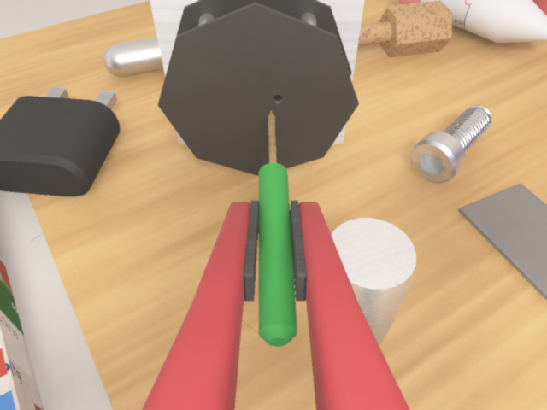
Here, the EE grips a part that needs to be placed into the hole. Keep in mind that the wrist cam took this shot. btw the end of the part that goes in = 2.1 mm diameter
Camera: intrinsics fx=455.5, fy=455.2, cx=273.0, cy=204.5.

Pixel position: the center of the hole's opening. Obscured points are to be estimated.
(277, 99)
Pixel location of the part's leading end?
(271, 111)
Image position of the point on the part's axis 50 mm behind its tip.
(274, 232)
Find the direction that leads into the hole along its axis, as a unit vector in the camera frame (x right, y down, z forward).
[-0.01, -0.74, 0.67]
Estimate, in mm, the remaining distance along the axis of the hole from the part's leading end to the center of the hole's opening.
6.1 mm
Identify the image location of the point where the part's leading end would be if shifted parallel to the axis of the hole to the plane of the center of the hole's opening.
(271, 99)
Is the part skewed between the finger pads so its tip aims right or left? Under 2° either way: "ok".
ok
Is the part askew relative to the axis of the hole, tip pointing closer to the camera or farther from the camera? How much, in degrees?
0°
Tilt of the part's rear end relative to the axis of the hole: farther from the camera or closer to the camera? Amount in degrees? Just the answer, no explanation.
0°
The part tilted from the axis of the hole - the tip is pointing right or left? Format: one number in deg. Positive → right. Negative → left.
-1
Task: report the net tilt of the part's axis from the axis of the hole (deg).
1°
